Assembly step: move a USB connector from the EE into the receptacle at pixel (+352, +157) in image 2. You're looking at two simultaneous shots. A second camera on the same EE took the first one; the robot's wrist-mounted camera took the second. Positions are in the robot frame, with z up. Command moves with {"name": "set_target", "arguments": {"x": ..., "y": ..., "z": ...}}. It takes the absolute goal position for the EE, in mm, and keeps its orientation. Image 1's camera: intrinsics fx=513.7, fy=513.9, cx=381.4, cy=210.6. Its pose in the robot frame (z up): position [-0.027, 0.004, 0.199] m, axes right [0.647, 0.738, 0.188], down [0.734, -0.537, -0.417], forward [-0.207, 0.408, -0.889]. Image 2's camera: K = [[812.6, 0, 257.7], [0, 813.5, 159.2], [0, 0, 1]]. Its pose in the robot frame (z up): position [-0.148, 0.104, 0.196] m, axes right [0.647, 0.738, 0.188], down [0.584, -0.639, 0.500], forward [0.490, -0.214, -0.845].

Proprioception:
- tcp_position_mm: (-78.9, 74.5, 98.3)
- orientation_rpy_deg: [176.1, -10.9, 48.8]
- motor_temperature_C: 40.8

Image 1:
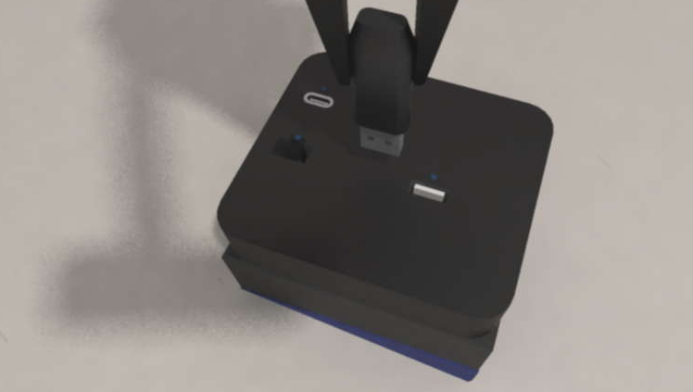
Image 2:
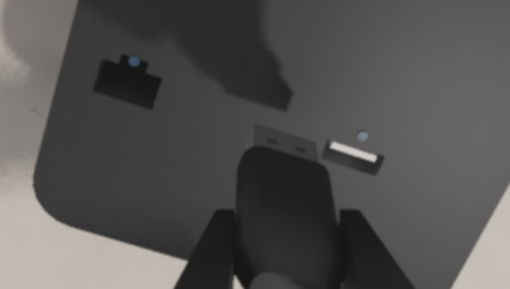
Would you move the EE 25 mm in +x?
{"name": "set_target", "arguments": {"x": -53.9, "y": 74.5, "z": 98.3}}

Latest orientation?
[176.1, -10.9, 48.8]

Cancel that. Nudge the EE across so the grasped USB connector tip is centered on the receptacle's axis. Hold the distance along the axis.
{"name": "set_target", "arguments": {"x": -62.9, "y": 79.5, "z": 101.7}}
